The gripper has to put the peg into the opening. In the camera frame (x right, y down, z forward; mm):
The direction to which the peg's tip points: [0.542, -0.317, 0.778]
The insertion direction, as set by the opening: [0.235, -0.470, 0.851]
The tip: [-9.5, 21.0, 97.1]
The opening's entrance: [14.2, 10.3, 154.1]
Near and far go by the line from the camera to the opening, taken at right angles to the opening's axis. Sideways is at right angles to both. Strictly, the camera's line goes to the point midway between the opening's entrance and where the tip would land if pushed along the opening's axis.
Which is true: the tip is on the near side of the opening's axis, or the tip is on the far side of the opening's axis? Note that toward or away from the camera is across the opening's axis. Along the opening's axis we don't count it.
near side
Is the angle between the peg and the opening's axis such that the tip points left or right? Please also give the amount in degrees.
right, 20 degrees
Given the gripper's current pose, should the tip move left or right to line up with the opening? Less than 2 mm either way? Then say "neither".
right
